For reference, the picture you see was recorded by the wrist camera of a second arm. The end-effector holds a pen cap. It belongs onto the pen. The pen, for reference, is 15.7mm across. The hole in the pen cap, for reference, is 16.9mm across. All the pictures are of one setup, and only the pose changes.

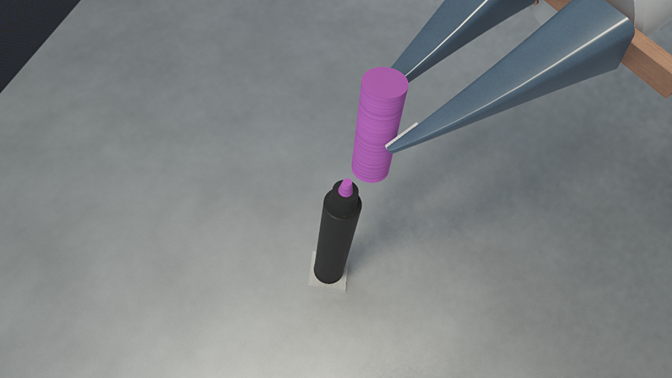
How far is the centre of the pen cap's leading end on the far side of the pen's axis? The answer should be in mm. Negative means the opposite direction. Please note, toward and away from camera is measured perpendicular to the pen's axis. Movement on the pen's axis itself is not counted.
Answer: 9.9

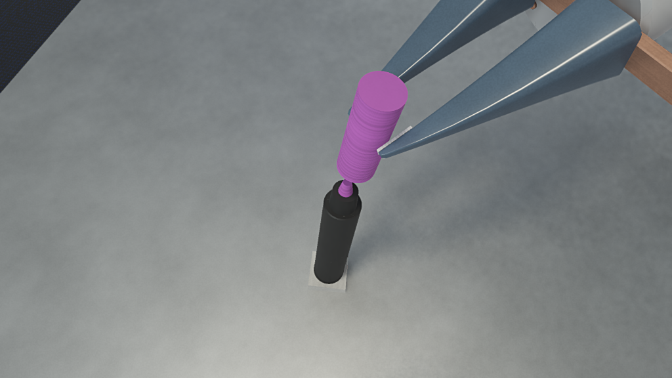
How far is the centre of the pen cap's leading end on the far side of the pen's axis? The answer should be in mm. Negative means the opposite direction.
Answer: 2.2

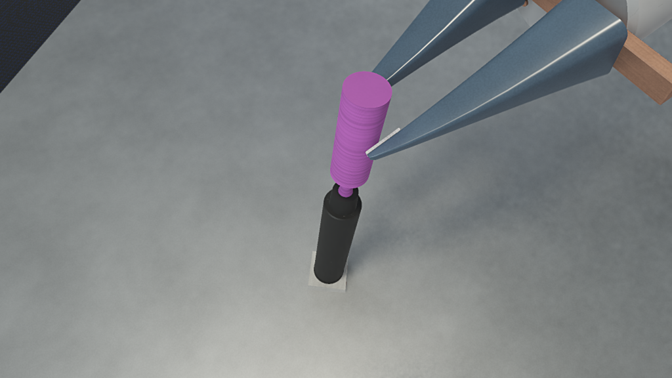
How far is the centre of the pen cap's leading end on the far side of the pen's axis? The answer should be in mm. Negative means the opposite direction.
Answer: 0.0

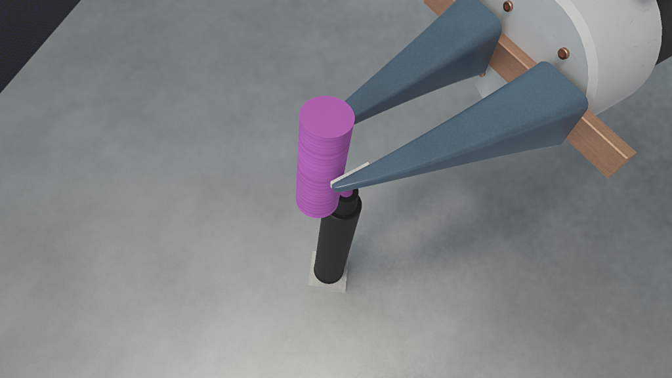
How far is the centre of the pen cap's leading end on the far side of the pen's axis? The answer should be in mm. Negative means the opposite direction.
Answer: -22.7

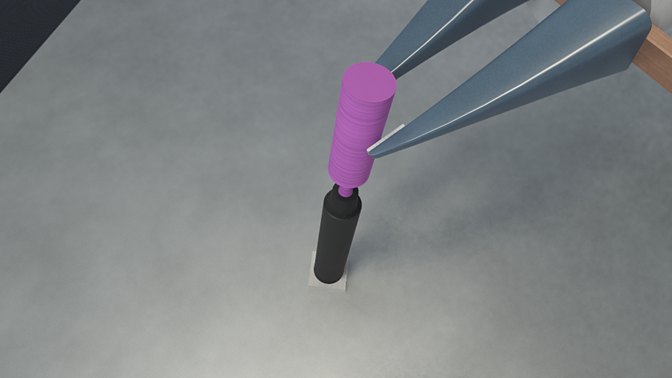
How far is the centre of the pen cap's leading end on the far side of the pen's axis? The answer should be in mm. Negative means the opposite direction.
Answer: -8.1

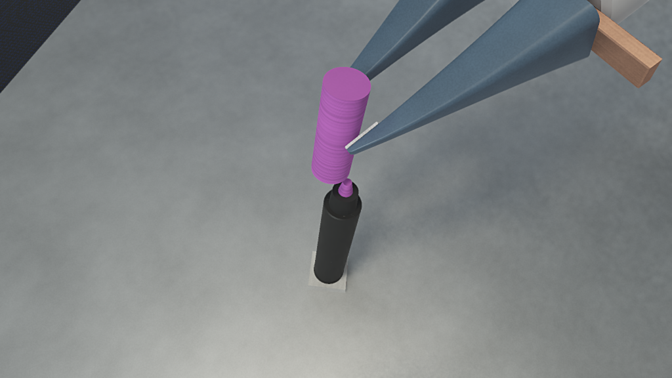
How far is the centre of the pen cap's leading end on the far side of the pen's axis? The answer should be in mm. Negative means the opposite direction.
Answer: 2.4

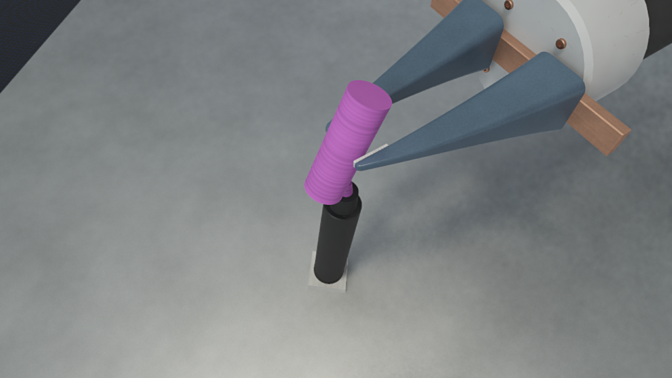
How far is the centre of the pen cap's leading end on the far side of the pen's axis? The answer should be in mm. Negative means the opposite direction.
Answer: -11.6

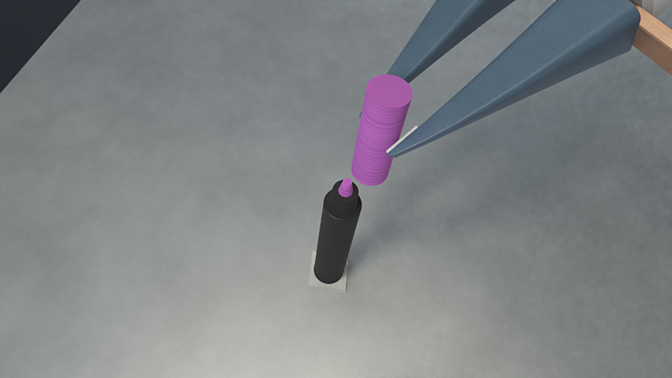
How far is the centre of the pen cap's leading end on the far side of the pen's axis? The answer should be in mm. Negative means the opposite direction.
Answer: 10.2
